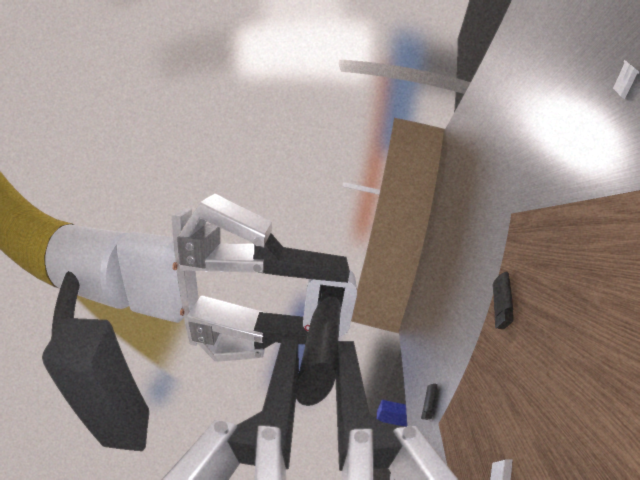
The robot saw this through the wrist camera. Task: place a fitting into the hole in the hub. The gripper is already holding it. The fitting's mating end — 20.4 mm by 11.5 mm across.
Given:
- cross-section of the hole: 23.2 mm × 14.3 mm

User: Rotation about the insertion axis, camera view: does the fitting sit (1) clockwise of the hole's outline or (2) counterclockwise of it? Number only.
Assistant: 1
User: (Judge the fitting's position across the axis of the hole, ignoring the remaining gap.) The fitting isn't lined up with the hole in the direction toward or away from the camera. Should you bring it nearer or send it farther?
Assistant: Nearer
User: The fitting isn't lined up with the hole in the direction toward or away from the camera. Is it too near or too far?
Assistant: Too far
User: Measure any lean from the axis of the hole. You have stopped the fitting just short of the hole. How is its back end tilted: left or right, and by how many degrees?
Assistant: Left, 3°
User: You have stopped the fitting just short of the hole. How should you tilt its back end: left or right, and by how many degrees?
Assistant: Right, 3°
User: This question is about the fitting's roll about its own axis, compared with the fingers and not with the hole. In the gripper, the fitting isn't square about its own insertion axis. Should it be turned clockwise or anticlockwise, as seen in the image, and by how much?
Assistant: anticlockwise, 16°
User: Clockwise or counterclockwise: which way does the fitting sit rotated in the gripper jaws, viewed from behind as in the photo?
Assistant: Clockwise
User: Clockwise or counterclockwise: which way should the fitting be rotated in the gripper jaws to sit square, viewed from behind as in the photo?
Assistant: Counterclockwise
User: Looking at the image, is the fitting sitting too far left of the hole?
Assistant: Yes
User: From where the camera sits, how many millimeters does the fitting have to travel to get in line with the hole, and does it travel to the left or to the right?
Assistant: 2 mm, to the right
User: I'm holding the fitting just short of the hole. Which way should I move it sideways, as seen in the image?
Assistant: Right.
